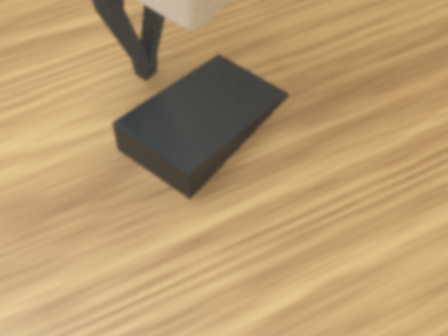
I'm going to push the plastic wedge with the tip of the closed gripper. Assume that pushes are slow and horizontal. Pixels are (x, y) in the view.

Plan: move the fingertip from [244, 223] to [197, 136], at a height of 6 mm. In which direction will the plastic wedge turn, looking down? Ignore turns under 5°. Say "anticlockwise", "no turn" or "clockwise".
no turn
